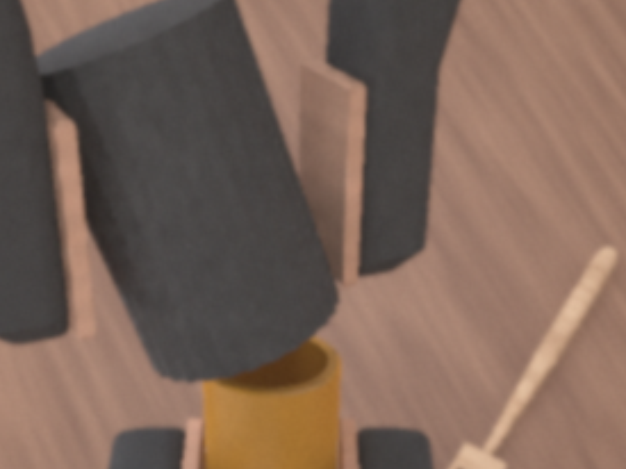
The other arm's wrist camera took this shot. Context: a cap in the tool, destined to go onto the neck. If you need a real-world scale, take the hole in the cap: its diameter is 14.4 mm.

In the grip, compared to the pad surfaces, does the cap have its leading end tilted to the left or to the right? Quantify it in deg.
17° right
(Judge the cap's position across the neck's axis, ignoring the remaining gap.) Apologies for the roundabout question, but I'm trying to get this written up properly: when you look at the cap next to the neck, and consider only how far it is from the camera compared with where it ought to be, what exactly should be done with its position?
Move it farther from the camera
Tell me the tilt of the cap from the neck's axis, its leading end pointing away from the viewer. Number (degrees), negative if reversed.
-3
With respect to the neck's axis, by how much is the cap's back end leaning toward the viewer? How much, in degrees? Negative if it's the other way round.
-3
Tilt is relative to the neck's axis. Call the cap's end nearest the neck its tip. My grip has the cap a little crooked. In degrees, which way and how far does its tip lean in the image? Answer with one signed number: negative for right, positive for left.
-20°
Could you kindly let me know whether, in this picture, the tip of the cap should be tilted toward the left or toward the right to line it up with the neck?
The tip should be tilted toward the left.
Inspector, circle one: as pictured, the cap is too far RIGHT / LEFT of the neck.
Left
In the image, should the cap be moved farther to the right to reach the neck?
Yes
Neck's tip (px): [271, 359]
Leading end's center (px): [244, 327]
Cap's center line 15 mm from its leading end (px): [183, 176]
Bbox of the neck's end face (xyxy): [202, 327, 341, 394]
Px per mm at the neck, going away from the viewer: 4.9
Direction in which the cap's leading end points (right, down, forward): [0.33, 0.80, 0.51]
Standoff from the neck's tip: 5.2 mm
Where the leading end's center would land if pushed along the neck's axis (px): [245, 376]
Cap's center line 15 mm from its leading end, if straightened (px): [242, 169]
